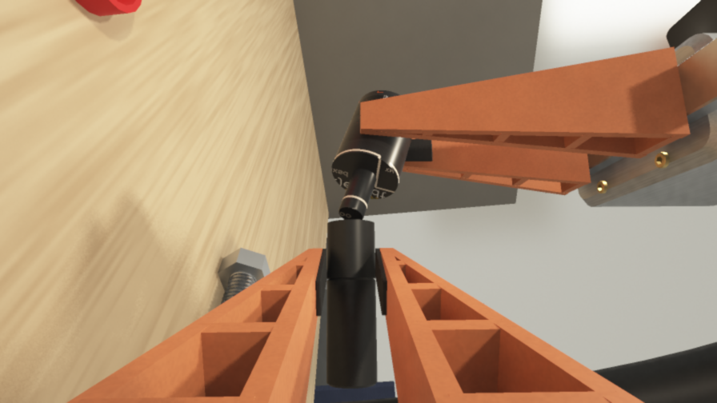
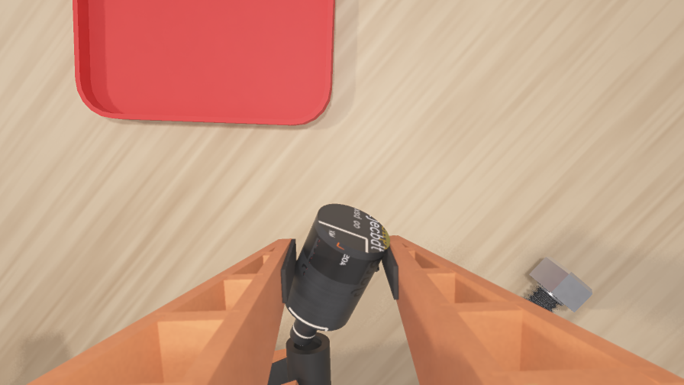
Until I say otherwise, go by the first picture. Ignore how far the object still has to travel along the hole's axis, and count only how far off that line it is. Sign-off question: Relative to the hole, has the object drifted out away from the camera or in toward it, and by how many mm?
In toward the camera, 2 mm
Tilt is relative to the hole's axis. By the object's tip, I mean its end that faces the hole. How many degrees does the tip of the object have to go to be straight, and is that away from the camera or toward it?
24°, away from the camera
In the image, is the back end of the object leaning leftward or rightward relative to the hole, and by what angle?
Rightward, 17°
